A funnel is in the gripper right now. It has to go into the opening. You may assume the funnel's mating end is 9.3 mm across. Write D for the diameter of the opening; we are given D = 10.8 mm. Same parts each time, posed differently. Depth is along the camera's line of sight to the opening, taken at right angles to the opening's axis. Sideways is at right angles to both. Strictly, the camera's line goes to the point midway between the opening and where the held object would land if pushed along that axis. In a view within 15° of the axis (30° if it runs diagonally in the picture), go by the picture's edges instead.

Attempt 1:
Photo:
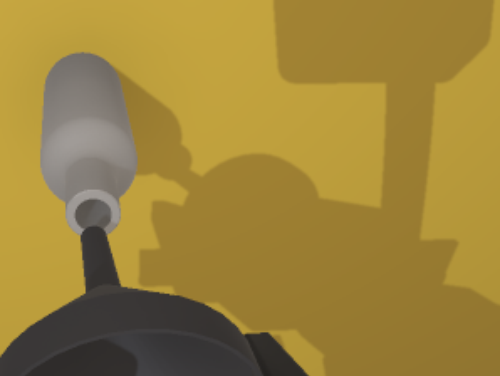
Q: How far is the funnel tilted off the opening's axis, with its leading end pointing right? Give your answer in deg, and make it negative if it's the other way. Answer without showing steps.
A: -3
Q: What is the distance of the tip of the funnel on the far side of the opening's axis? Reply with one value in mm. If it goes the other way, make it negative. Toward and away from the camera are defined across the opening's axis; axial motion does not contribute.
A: +2
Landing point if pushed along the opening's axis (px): x=92, y=222
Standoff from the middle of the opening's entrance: 8 mm

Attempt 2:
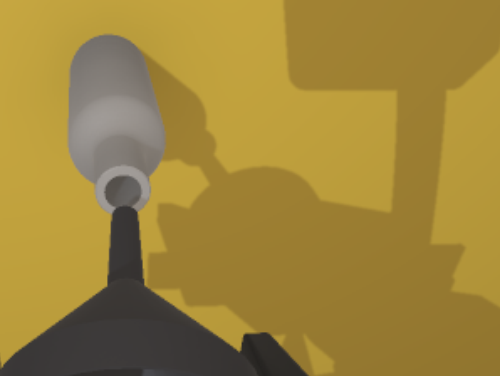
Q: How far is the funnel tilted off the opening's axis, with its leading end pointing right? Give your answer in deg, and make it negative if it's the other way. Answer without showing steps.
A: +4
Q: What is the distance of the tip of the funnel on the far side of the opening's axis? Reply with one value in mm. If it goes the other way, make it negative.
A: +2
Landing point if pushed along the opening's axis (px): x=122, y=197
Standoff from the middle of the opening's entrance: 11 mm

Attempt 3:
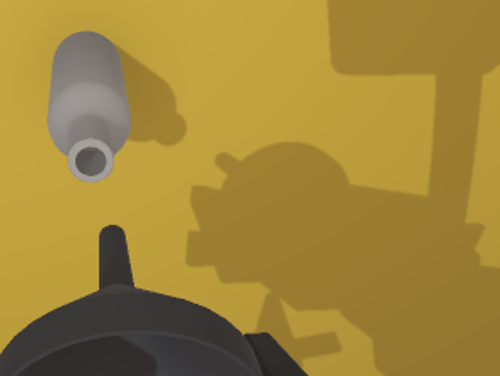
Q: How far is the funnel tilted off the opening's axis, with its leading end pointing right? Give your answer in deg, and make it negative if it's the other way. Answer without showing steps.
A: 0
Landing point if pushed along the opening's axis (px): x=105, y=161
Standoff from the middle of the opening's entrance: 48 mm

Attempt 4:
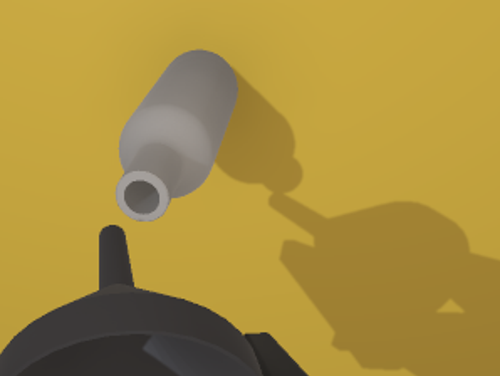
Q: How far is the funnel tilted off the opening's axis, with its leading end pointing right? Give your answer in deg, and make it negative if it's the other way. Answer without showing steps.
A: -18
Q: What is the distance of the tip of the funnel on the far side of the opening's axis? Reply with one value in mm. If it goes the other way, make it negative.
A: +8
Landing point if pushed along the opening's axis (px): x=123, y=215
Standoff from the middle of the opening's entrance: 12 mm

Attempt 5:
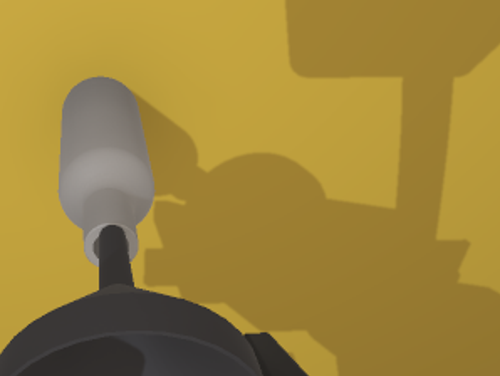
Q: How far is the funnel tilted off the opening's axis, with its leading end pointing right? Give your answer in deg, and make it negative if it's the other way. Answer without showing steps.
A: 0
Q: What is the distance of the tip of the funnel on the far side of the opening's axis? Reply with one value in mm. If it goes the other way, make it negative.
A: -5
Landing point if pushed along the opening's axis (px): x=111, y=231
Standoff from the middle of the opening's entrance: 2 mm

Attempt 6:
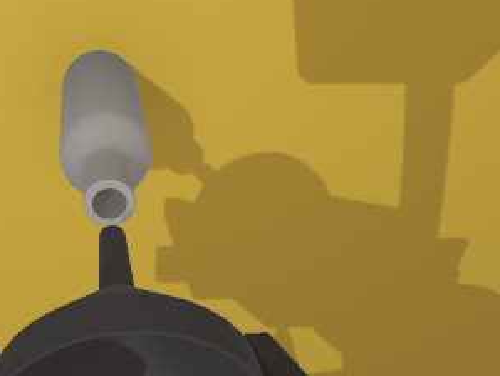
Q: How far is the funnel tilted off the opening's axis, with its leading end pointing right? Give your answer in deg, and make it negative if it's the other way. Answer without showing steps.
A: 0
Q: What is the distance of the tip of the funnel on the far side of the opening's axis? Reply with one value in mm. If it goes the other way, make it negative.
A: 0
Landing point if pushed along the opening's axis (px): x=109, y=204
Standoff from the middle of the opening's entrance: 18 mm
